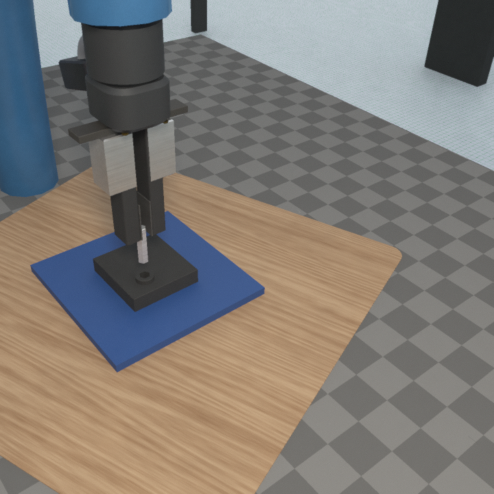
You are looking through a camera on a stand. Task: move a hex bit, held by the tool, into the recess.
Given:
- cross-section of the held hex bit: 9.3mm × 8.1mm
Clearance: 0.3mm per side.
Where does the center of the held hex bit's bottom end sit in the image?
[143, 260]
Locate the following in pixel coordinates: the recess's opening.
[144, 274]
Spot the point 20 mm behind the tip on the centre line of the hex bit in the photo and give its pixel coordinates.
[141, 242]
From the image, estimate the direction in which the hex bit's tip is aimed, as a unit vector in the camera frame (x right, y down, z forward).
[-0.04, 0.80, 0.60]
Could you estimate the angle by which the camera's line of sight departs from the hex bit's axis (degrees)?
52 deg
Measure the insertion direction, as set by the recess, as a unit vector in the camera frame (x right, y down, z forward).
[-0.03, 0.80, 0.60]
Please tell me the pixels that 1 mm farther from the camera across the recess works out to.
0.7
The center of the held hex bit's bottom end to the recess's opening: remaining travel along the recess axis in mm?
16 mm
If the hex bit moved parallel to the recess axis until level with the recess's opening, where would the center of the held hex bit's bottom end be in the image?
[144, 274]
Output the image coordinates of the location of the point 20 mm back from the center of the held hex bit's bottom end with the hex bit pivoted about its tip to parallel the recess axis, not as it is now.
[141, 242]
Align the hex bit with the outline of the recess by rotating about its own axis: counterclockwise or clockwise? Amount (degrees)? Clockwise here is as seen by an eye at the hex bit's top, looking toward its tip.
Hard to tell from this view: probably between 8 deg clockwise and 28 deg counterclockwise. I'd look again from closer, or from another side.
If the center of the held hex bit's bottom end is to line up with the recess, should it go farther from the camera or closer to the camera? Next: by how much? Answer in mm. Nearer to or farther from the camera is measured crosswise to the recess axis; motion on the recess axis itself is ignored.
0 mm
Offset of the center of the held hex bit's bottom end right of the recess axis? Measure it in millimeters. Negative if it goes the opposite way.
0
